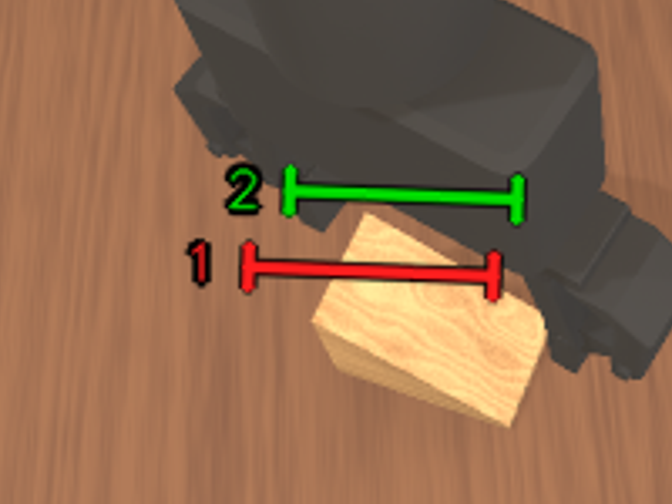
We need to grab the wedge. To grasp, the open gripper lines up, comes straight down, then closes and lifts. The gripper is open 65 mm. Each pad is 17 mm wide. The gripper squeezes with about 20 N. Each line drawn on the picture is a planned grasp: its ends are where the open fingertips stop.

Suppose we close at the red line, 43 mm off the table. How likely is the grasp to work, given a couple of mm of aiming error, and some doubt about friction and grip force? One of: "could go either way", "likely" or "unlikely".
unlikely
